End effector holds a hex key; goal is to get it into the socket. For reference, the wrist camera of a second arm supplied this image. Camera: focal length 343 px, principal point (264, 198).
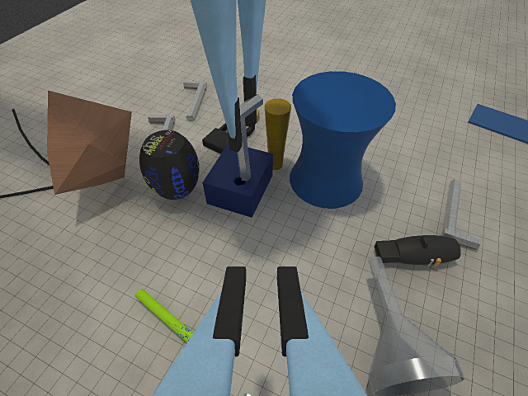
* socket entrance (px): (239, 180)
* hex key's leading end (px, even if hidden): (245, 177)
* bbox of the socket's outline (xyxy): [234, 176, 245, 184]
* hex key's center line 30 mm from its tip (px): (242, 152)
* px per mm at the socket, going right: 1.2
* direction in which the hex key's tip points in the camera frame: [0.04, 0.64, 0.77]
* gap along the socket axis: 0.6 mm
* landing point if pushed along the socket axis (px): (245, 178)
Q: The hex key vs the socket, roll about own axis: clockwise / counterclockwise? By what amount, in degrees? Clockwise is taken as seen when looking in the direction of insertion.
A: Hard to tell from this view: probably between 26° clockwise and 3° counterclockwise. A closer look or another angle would help.
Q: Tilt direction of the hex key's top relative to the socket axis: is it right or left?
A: left
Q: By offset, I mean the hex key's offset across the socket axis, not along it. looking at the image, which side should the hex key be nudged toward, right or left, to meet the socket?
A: left
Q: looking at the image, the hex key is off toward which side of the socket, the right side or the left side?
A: the right side
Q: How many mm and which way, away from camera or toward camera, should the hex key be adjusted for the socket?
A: 2.3 mm toward the camera.
